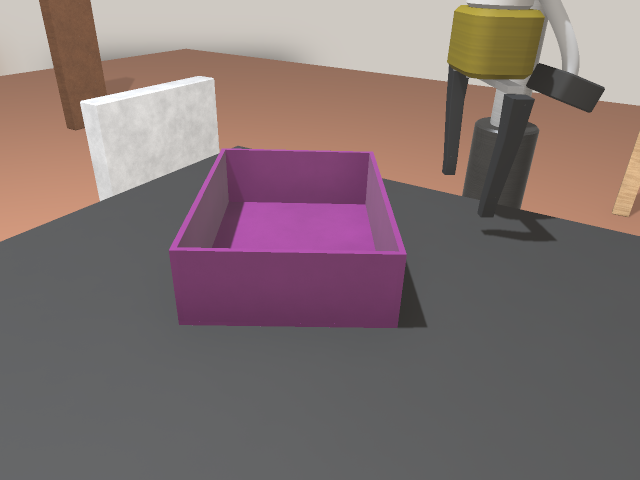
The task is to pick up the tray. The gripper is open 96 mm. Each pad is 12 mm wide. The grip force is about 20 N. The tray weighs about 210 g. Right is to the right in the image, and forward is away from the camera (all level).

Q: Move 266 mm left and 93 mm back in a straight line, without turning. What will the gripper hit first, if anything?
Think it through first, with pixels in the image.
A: Path of the gripper's tip: (465, 192) to (174, 228)
Height above the table: 18 mm to 18 mm
After 99 mm, a finger hits the tray at (384, 187).
Answer: The tray
